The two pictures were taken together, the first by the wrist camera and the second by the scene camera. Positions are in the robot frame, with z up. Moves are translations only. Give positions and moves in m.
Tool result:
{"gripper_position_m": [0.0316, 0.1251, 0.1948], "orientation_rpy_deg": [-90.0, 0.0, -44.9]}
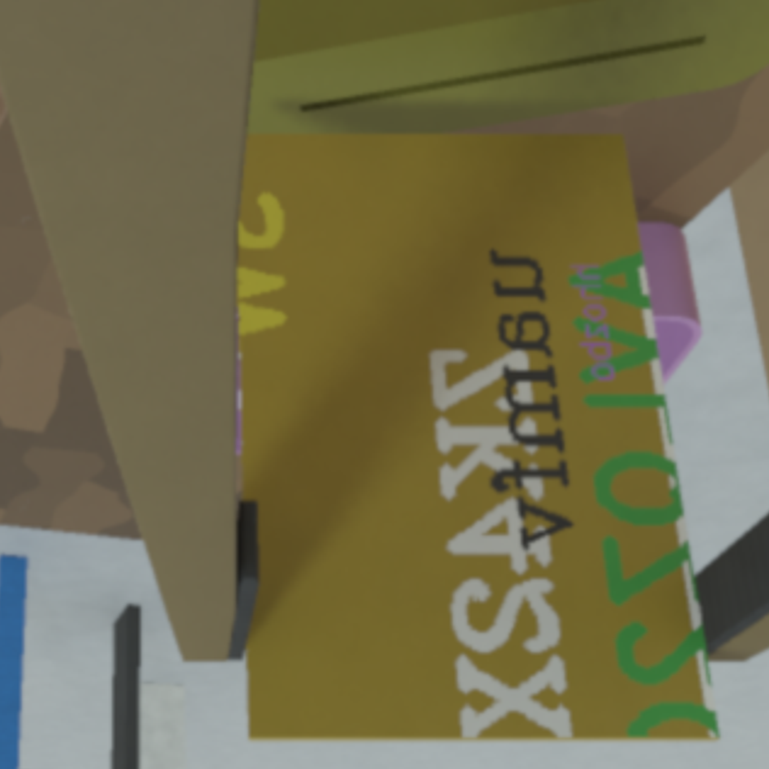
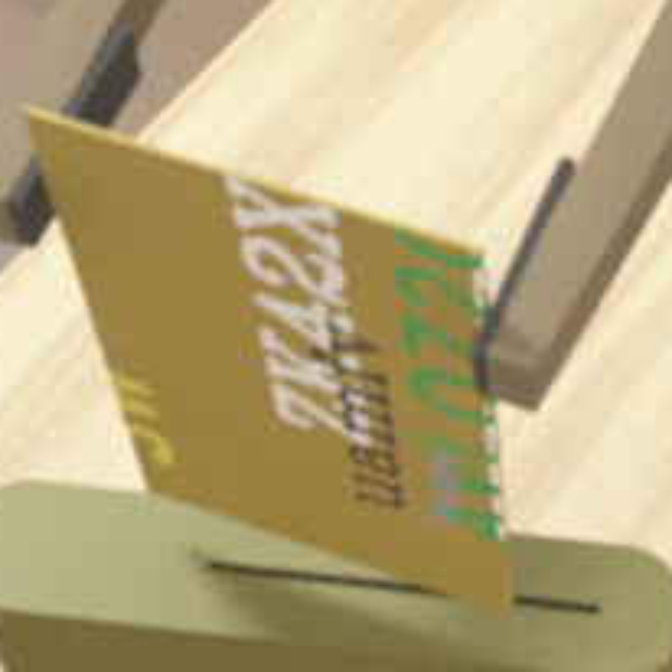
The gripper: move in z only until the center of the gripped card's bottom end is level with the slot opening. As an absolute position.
[0.0316, 0.1251, 0.1864]

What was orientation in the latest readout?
[-90.0, 0.0, -44.9]
